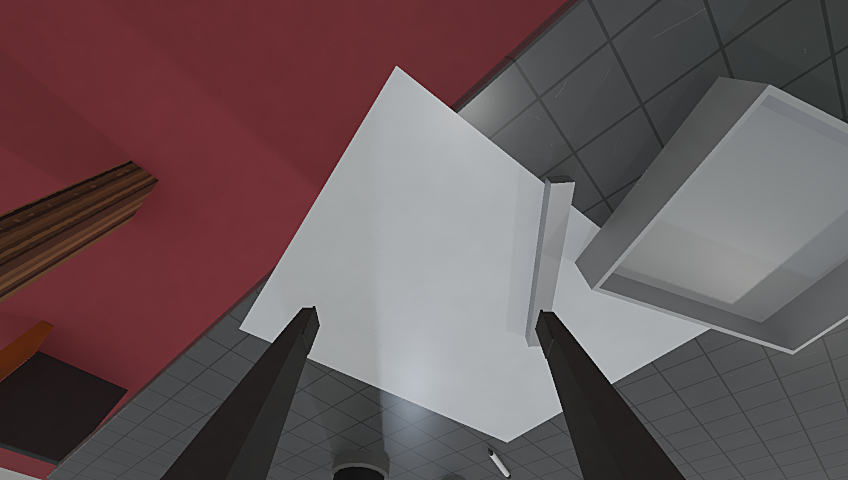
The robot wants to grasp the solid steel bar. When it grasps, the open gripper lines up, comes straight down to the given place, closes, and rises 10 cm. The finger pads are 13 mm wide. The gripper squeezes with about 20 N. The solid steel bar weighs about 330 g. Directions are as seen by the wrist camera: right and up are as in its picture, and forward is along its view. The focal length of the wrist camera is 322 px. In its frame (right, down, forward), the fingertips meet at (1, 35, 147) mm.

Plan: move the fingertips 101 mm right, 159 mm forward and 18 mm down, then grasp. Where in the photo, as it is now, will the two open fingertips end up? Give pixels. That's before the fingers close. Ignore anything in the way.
(479, 295) and (585, 297)

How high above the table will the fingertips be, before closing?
7 mm

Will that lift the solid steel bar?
Yes
